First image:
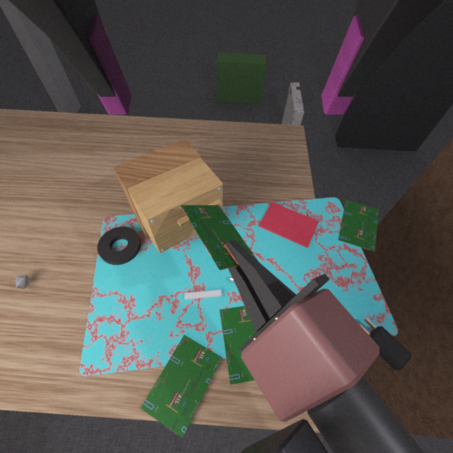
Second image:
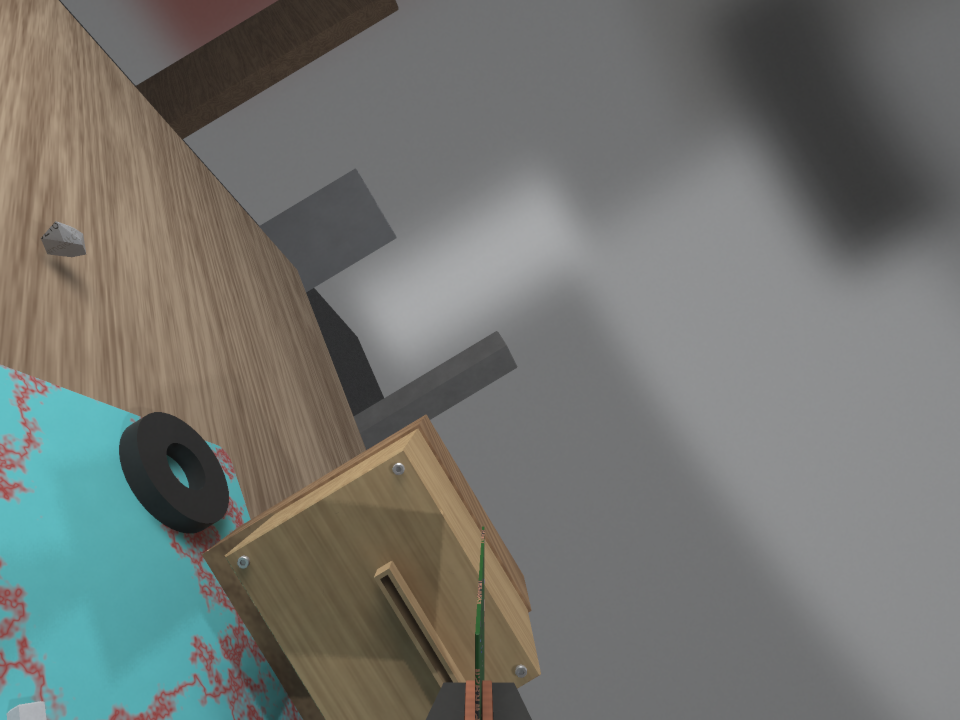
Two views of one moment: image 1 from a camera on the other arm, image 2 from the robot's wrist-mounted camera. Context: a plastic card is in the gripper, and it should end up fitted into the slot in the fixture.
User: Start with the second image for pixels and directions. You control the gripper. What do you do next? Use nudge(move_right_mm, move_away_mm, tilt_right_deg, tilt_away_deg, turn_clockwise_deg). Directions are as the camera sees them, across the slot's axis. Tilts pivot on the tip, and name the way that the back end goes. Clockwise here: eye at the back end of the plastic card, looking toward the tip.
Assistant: nudge(-19.5, 17.3, 2, 3, -31)
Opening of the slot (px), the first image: (202, 214)
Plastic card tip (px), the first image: (200, 205)
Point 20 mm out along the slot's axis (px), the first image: (210, 226)
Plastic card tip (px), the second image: (483, 605)
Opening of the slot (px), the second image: (424, 644)
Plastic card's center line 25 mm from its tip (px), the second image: (482, 636)
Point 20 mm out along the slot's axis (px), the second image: (419, 676)
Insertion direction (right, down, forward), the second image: [-0.01, -0.02, 1.00]
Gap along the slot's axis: 4 mm
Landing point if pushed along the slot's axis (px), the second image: (483, 599)
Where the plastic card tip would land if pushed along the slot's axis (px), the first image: (198, 202)
